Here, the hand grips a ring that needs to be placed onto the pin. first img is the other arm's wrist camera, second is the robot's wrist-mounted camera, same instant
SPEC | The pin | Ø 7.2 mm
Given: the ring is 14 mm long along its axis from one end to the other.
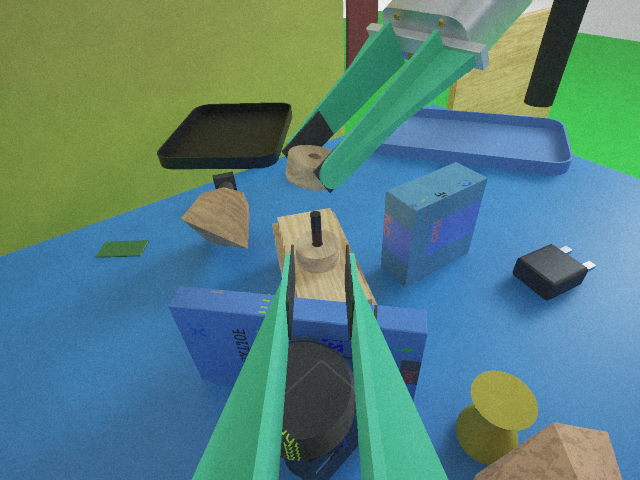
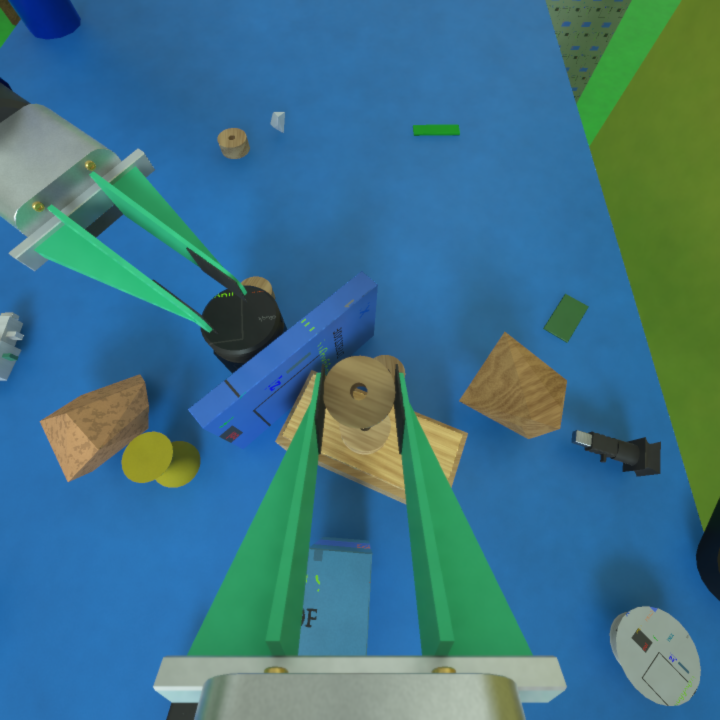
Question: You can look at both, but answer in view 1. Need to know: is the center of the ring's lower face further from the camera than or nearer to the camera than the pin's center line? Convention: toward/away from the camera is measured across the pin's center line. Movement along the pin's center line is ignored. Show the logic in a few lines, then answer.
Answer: View 1: lower end at [311, 177], pin at [315, 213]
View 2: lower end at [361, 394], pin at [365, 414]
Let g be the gap along the axis, d the offset away from view 1's camera, and s the offset to the right in view 1
s ≈ -0.6 mm
In view 1 it looks 22.2 mm out along the axis: 0.81 g + 0.58 d = 22.2
In view 2 it looks -2.7 mm across the axis (right is positive): 0.87 d - 0.49 s = -2.7
Solving: g = 29.9 mm, d = -3.4 mm
=> nearer
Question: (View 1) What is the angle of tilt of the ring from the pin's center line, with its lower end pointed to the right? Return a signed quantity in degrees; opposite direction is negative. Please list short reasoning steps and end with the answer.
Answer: Lower end at [311, 177]
10 mm back along its center line: [314, 162]
If it were straight, that would be at [310, 162]
The difference has a component of 3.6 px to the right
At about 1.68 px/mm, that's 3.6 / 1.68 = 2.1 mm
Its tail end leans asin(2.1 / 10) = 12° that way, so its lower end points to the left
=> -12
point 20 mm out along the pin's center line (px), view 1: [313, 188]
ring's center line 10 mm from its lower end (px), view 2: [359, 392]
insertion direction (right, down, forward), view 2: [0.00, 0.38, 0.92]
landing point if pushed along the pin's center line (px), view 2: [360, 410]
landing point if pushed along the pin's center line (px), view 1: [314, 217]
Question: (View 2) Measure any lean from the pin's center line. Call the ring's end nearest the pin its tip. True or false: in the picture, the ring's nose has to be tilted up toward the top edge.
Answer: False
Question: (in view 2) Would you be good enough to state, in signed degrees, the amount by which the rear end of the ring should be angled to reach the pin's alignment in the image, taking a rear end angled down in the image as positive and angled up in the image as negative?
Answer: -12°
